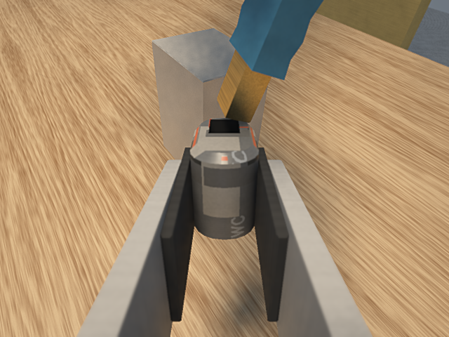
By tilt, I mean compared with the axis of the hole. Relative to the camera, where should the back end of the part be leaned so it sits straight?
Away from the camera
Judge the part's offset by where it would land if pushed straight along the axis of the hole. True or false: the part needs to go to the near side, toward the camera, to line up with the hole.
True
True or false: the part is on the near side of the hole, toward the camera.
False
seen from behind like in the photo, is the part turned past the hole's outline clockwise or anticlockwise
anticlockwise
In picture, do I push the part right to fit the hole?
No
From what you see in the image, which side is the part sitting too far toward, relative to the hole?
The right
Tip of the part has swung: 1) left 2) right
1
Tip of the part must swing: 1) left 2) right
2
